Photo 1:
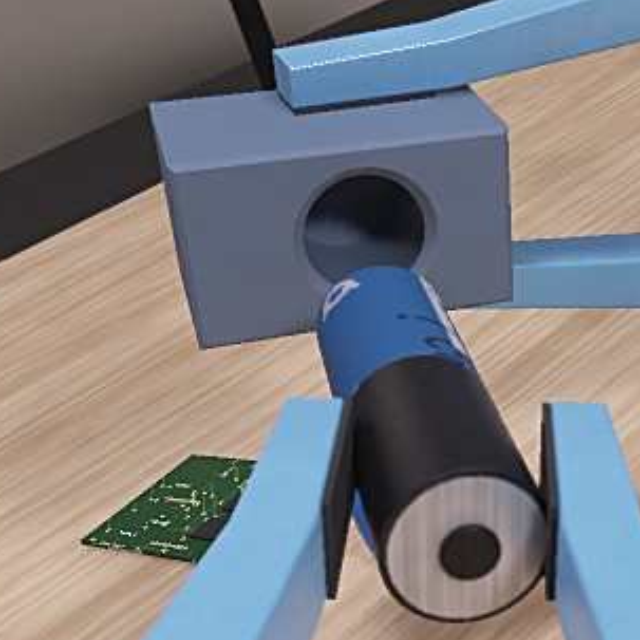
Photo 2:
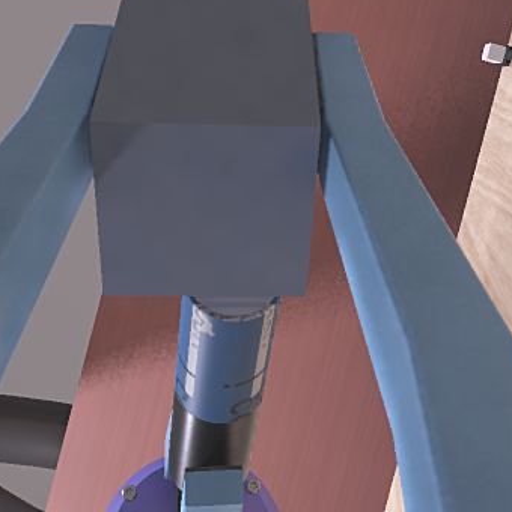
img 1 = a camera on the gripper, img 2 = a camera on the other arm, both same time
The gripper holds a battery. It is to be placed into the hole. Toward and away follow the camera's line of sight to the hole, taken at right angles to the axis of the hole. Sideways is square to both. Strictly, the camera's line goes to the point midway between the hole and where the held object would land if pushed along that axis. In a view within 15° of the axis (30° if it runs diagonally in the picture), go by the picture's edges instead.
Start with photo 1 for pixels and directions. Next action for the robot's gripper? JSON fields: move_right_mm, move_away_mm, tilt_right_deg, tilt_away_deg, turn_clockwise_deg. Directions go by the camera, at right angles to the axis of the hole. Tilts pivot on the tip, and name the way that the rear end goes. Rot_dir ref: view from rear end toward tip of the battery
{"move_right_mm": 5.1, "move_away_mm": -2.9, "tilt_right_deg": 2, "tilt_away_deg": 5, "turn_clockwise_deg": 0}

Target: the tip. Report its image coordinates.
x=381, y=327

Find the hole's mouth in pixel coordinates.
x=367, y=238

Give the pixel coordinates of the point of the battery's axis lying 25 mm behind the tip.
x=406, y=390

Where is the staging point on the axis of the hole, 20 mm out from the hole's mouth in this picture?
x=393, y=283

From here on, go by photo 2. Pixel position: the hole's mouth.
x=212, y=196

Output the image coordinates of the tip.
x=233, y=280

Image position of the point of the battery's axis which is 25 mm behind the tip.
x=223, y=352

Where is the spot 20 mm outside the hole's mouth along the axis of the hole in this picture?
x=211, y=272

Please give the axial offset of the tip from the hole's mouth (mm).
25.9

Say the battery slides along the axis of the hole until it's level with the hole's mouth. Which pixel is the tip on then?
x=236, y=184

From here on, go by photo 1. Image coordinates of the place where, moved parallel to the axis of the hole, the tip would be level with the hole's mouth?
x=349, y=265
